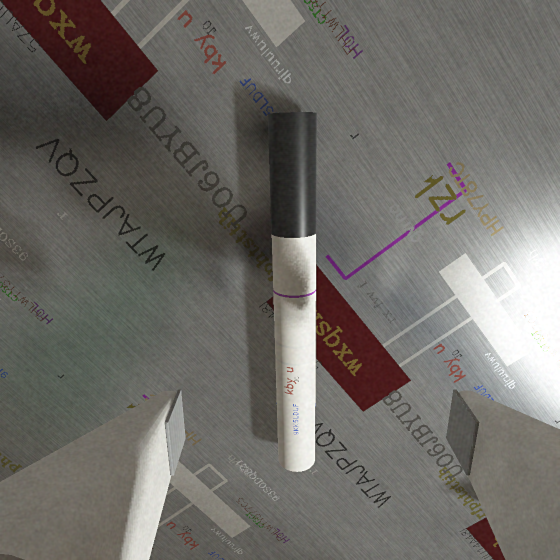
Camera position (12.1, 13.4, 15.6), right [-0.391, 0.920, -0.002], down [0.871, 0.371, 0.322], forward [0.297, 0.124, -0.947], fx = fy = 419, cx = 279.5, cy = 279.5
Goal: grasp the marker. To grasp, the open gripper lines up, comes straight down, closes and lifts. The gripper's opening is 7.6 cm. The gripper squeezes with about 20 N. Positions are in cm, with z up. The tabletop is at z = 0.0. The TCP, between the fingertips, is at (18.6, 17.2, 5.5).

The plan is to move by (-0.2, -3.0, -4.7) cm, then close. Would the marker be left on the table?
No

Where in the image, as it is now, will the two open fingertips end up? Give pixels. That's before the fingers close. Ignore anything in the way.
(138, 306) and (337, 305)

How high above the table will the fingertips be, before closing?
0.8 cm

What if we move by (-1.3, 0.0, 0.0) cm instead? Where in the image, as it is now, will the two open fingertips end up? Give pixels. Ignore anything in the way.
(198, 379) and (472, 378)

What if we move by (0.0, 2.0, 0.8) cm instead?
(245, 457) and (523, 456)

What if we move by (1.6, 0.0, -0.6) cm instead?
(171, 441) and (416, 441)

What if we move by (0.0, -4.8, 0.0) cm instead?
(16, 355) and (295, 355)

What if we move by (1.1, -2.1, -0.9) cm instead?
(114, 400) and (361, 400)

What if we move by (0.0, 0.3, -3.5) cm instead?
(211, 356) and (419, 356)
